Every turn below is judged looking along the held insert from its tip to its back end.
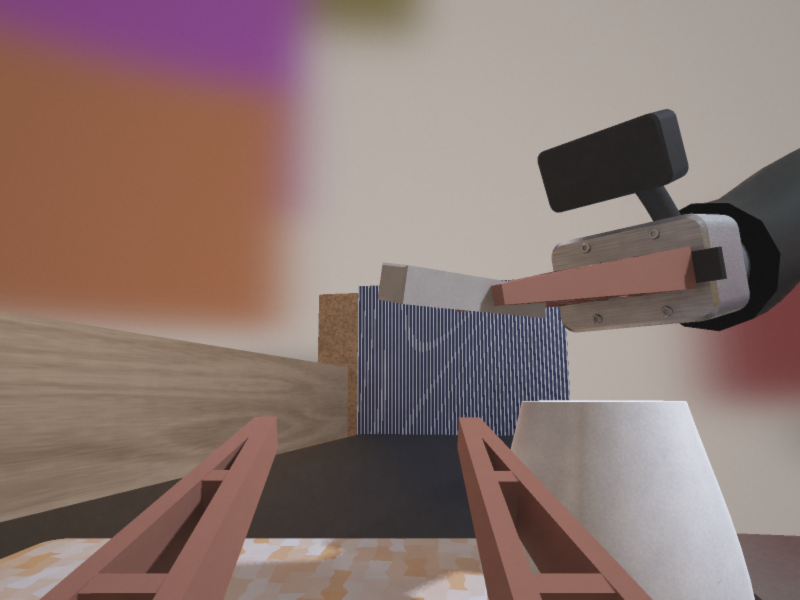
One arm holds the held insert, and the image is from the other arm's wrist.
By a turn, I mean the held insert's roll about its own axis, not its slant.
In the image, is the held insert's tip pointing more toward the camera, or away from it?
toward

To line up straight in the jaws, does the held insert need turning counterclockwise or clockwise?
counterclockwise
